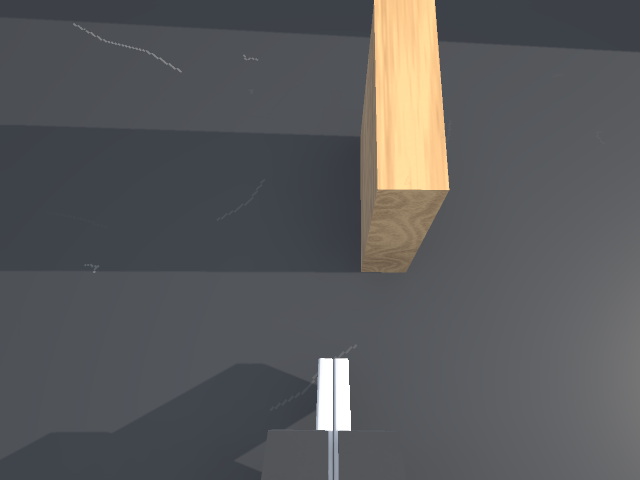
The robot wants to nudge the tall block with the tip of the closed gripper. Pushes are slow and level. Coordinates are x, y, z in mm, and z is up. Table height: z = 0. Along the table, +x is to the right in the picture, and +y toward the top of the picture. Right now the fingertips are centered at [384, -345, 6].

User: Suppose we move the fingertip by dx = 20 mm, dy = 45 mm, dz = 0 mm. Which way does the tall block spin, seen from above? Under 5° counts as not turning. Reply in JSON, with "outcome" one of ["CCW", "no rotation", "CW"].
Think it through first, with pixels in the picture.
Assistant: The push goes from [333, 376] to [394, 231].
In the picture, it goes mostly up.
The center of mass is at [392, 156]. Projected to the push's height, it's at [383, 193].
The push's line passes right of the center of mass.
Pushing up, right of the center of mass, turns it counterclockwise.
Answer: {"outcome": "CCW"}

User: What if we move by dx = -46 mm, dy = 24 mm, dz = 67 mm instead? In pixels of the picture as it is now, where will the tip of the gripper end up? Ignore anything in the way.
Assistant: [67, 210]

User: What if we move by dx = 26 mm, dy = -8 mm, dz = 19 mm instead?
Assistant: [439, 405]

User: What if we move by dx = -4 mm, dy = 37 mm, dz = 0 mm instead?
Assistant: [318, 254]
